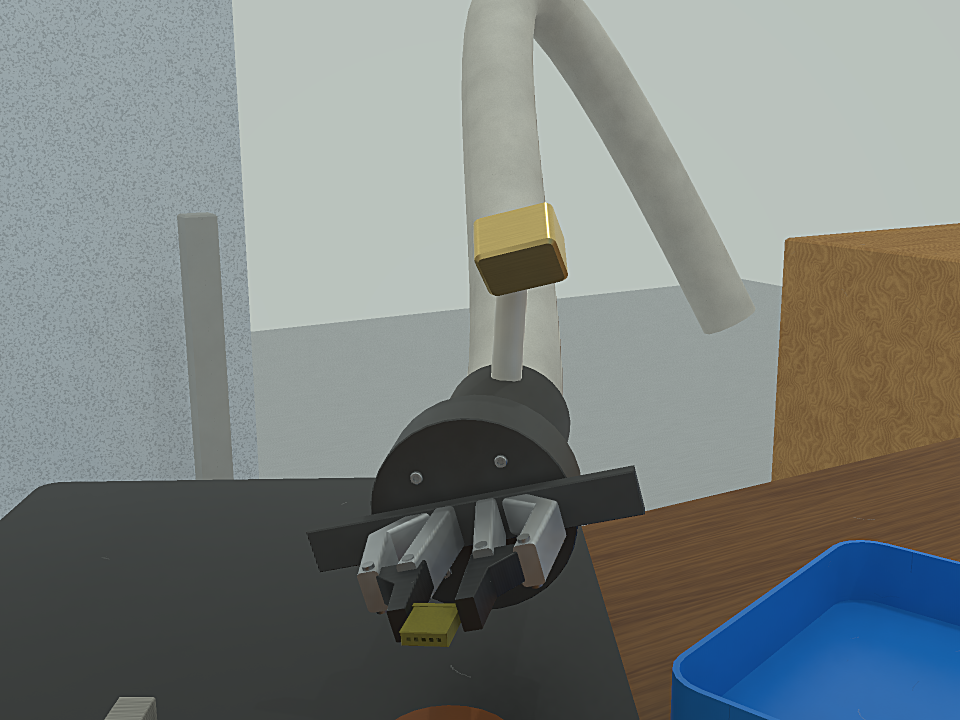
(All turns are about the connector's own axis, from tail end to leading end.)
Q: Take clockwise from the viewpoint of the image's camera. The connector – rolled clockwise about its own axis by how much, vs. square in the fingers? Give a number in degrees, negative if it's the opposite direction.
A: 8
